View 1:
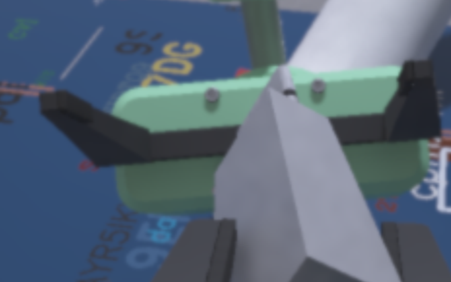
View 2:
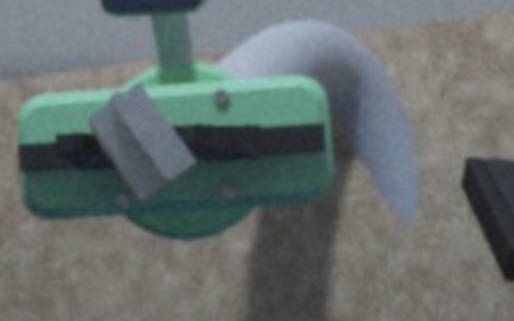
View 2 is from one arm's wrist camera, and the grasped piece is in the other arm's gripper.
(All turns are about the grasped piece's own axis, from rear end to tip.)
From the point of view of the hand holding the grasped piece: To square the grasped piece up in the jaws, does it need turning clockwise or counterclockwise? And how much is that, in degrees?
31.7° counterclockwise
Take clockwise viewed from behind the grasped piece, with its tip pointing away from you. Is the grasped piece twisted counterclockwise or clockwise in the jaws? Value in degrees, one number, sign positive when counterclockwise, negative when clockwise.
-31.7
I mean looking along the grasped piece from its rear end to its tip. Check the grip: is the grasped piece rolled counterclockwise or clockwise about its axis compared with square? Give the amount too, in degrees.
31.7° clockwise
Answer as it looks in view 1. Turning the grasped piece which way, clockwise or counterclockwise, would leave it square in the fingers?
Counterclockwise
